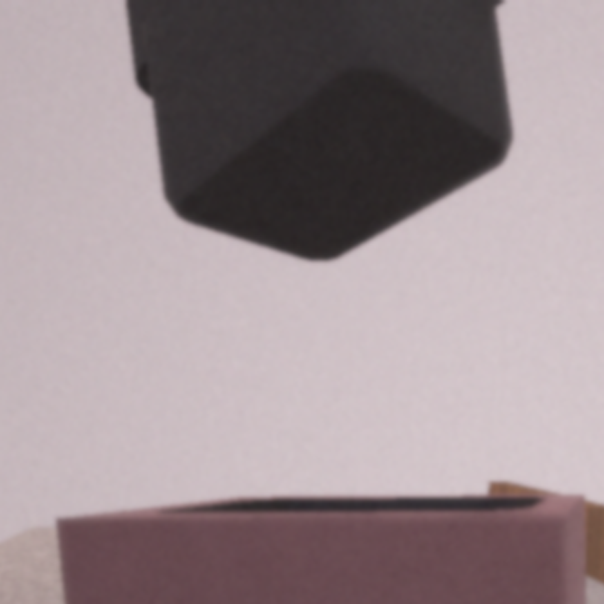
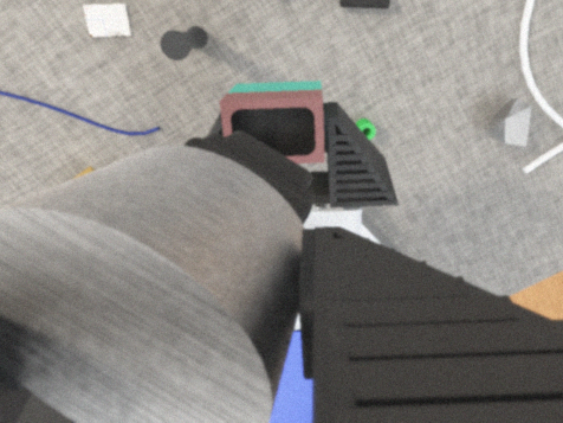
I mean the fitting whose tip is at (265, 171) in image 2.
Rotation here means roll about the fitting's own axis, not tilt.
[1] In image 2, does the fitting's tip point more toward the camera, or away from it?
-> Away

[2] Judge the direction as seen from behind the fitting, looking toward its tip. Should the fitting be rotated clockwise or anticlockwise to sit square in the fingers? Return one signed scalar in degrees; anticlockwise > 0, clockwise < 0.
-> 32

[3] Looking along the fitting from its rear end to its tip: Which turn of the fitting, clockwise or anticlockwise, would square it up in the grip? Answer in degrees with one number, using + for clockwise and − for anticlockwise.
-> -32

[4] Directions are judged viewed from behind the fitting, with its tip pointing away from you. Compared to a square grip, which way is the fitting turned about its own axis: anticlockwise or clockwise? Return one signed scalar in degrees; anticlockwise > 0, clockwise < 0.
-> -32
